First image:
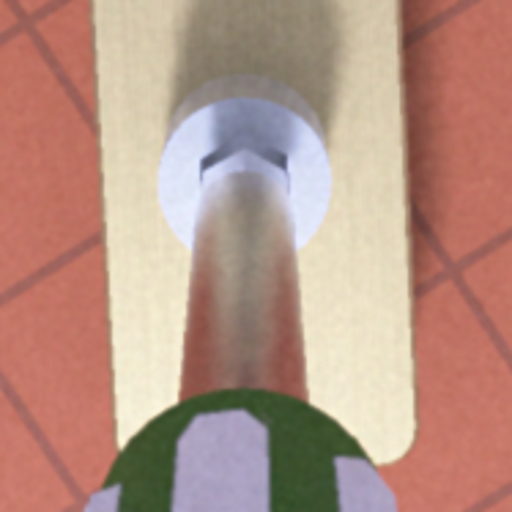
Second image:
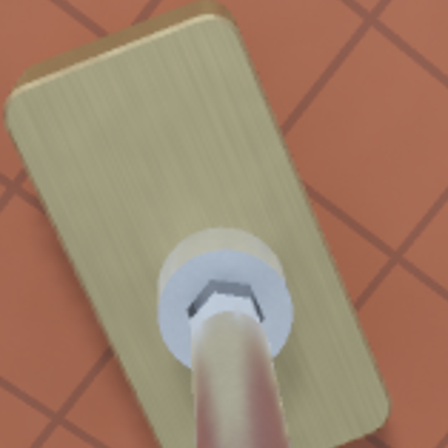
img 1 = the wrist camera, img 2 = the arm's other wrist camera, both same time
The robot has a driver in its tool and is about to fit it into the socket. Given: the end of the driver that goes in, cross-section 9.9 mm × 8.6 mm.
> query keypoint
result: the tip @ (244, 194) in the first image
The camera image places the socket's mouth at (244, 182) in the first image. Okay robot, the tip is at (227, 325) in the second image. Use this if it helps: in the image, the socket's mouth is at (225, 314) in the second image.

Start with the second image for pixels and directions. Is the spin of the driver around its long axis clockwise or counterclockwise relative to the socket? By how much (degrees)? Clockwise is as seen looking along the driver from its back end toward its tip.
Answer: Clockwise, 3 deg
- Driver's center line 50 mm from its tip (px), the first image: (243, 351)
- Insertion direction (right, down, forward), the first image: [0.00, -0.08, 1.00]
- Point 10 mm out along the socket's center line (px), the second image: (228, 336)
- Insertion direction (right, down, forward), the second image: [-0.19, -0.31, 0.93]
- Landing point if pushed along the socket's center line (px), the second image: (225, 314)
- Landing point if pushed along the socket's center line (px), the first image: (244, 182)
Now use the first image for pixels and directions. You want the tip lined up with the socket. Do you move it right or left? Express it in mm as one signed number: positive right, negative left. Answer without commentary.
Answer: 0.0
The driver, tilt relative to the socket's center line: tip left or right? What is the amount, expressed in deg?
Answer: 0 deg
